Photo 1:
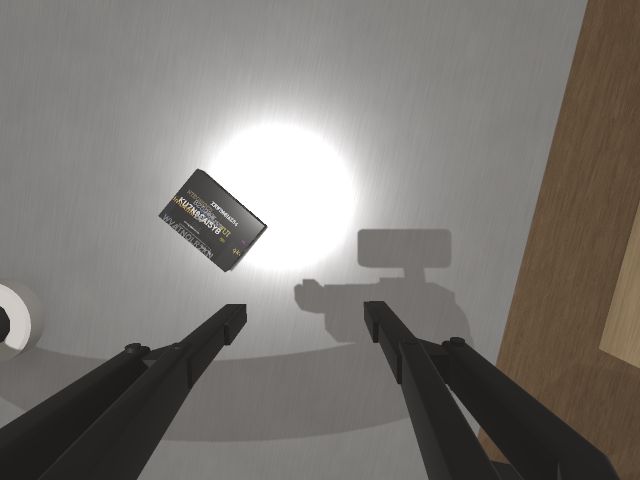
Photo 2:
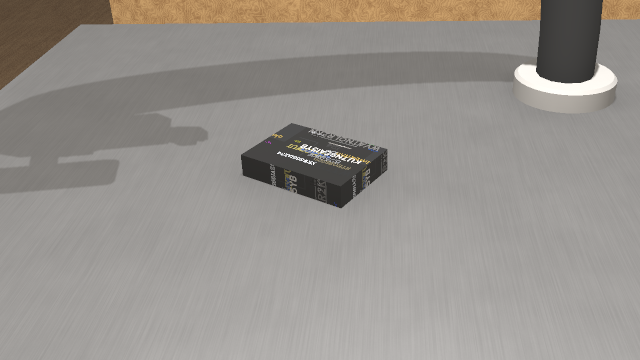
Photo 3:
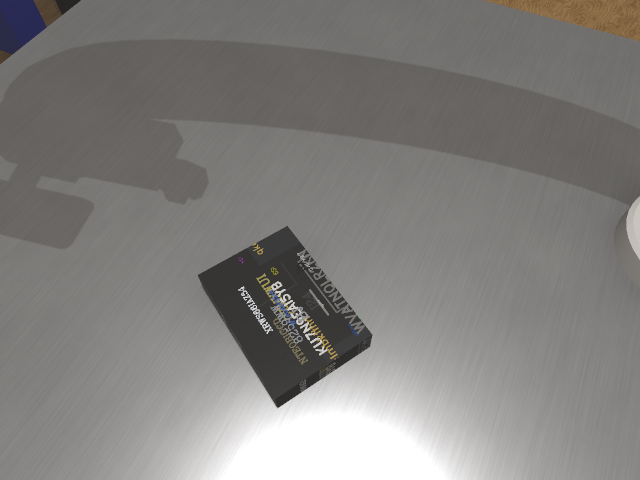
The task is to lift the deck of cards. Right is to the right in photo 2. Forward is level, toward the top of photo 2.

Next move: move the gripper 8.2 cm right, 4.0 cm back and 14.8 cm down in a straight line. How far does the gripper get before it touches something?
All the way
